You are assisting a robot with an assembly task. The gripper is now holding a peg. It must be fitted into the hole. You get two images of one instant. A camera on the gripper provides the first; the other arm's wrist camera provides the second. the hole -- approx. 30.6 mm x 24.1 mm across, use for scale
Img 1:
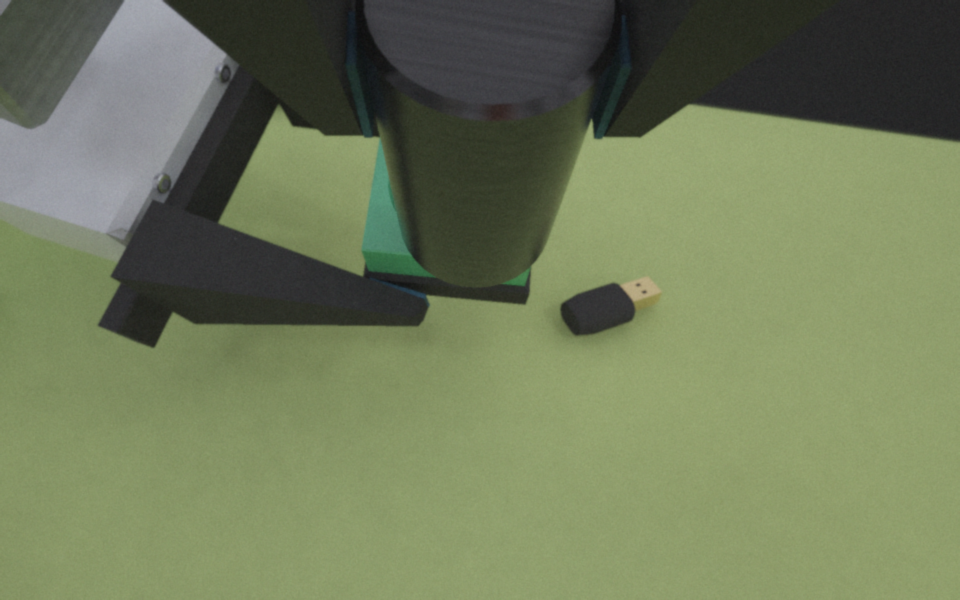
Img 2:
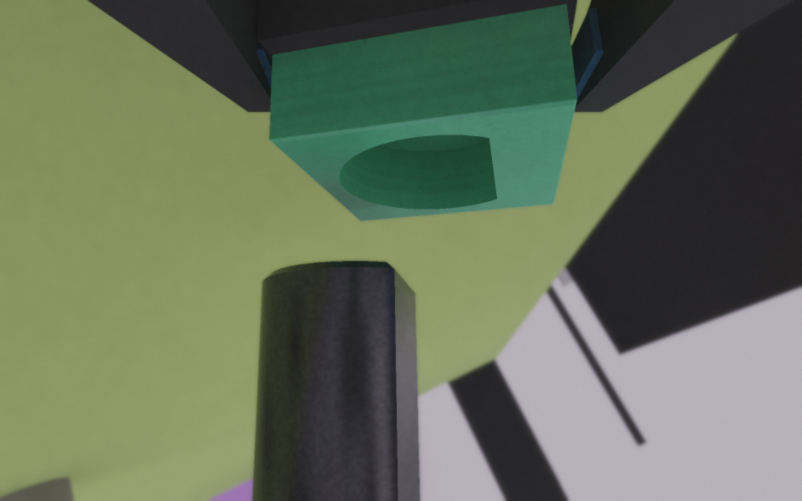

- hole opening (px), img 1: (454, 182)
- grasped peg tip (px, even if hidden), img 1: (475, 218)
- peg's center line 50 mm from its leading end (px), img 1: (487, 32)
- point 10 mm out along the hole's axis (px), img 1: (454, 159)
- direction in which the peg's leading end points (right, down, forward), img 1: [-0.04, 0.31, 0.95]
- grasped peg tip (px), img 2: (355, 277)
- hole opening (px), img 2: (437, 179)
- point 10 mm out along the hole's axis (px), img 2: (439, 241)
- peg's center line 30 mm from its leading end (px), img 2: (354, 468)
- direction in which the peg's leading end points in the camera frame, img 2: [-0.02, -0.97, 0.22]
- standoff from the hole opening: 13.8 mm
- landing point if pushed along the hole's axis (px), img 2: (355, 199)
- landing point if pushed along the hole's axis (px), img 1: (473, 246)

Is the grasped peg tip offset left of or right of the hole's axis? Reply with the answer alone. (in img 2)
left

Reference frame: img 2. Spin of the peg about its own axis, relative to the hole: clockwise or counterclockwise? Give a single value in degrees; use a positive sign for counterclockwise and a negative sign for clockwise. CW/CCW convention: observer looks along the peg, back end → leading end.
-5

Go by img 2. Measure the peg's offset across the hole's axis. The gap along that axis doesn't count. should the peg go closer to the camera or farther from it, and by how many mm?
closer to the camera, 9.1 mm

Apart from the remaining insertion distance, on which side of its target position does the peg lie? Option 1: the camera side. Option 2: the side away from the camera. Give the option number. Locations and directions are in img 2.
2

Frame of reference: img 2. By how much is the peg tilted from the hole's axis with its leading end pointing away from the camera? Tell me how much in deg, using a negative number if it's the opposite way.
0

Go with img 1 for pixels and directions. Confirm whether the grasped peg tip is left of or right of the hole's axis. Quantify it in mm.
right, 4.7 mm
